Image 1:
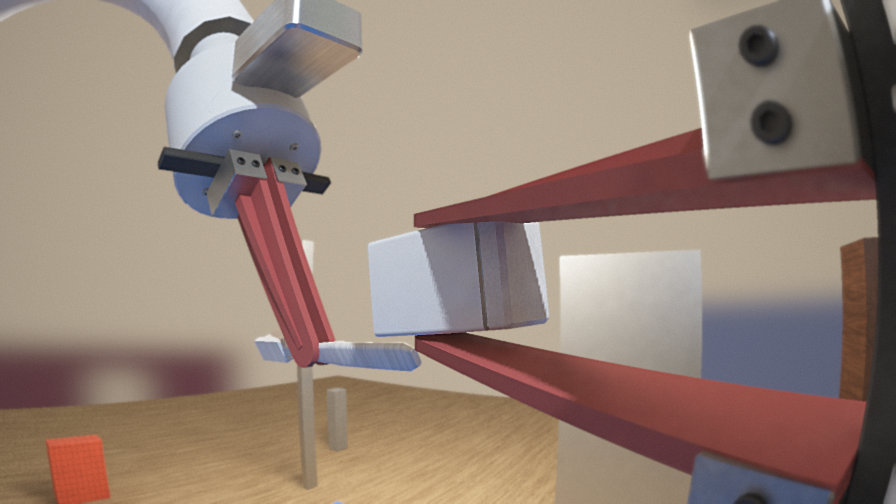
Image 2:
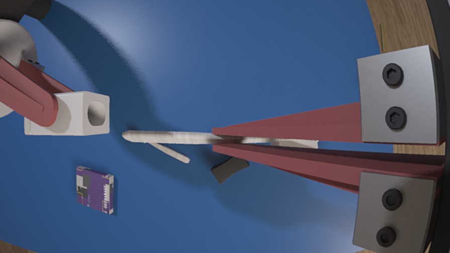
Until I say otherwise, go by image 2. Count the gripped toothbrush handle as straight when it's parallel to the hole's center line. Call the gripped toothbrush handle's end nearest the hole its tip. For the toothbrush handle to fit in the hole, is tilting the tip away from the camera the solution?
No

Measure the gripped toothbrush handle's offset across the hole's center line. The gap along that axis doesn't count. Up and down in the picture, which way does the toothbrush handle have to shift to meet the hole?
Up

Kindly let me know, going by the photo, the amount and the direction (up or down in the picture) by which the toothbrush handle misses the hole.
Down, 11.9 mm

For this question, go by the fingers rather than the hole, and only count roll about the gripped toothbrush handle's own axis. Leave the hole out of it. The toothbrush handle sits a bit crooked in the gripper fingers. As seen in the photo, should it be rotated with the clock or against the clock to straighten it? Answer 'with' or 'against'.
against

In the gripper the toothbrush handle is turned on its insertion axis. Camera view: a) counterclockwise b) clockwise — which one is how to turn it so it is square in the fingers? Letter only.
a

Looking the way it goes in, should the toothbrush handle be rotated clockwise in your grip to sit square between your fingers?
No

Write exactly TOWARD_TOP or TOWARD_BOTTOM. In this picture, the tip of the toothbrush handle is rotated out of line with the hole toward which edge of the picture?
TOWARD_TOP

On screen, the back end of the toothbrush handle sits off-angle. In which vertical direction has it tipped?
Down

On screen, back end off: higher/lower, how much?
Lower, 2°

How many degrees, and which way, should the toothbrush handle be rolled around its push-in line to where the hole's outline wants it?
26° counterclockwise.

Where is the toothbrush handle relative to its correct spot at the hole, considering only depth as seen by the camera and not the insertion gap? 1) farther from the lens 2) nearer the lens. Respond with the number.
1

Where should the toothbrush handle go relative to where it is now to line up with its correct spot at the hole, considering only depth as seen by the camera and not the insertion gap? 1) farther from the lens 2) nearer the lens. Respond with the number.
2

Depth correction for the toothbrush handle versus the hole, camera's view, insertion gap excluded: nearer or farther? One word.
nearer
